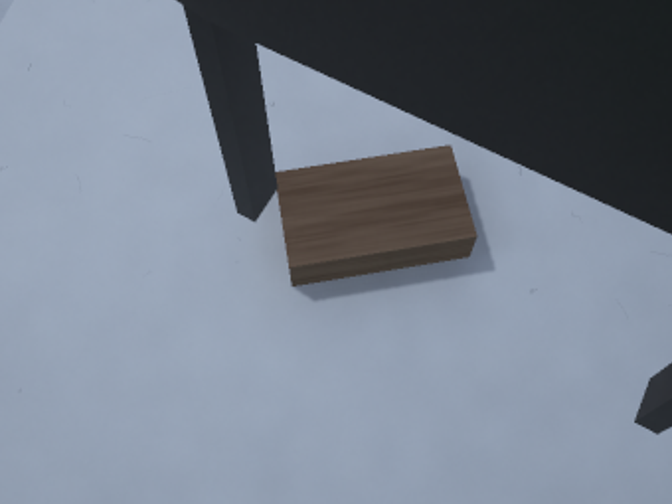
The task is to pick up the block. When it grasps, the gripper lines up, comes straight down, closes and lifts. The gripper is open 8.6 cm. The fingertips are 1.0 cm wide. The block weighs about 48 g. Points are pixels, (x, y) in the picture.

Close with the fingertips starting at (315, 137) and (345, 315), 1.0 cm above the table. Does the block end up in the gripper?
Yes.
